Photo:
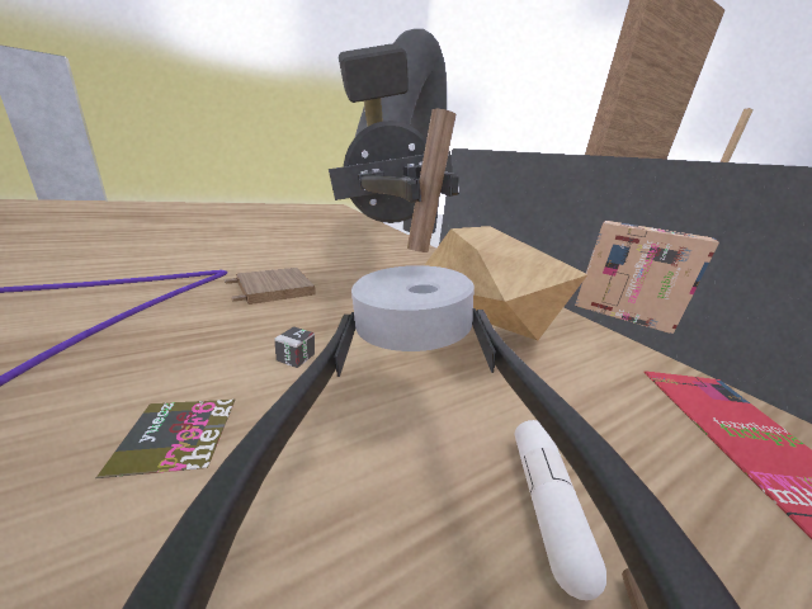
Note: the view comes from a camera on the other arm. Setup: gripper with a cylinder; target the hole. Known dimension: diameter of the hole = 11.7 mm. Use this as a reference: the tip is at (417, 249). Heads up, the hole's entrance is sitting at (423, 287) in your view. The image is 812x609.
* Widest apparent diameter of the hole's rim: 29 px
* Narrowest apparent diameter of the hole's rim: 10 px
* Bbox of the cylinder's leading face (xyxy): [407, 247, 428, 252]
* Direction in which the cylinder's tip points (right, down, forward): [-0.18, 0.93, 0.32]
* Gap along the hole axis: 11.4 mm
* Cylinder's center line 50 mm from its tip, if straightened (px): (414, 115)
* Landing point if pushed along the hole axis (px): (418, 275)

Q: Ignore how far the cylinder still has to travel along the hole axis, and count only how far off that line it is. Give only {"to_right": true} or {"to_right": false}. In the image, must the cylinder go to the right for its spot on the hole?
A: {"to_right": true}

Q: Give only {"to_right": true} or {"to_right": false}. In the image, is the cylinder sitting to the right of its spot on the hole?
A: {"to_right": false}

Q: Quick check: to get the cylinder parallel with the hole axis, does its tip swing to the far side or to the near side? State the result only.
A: Far side

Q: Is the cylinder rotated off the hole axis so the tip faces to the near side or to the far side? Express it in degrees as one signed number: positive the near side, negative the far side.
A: +5

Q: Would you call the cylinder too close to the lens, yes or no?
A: No

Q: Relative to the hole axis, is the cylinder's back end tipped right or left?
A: Right

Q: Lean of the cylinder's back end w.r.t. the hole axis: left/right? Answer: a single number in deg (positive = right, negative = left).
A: +12
